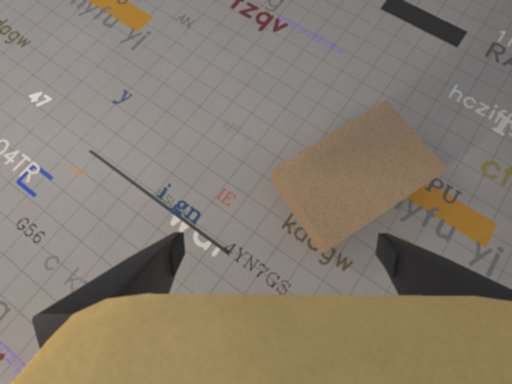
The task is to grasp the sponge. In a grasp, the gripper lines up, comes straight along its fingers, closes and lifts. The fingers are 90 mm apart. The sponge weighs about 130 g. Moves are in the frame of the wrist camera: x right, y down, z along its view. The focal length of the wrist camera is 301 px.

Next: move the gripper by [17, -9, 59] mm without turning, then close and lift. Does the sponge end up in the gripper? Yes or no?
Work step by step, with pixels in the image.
Open fingertips: [230, 214] and [365, 214]
Their height above the table: 18 mm
Way in: a finger hits the sponge at [372, 220].
Answer: No
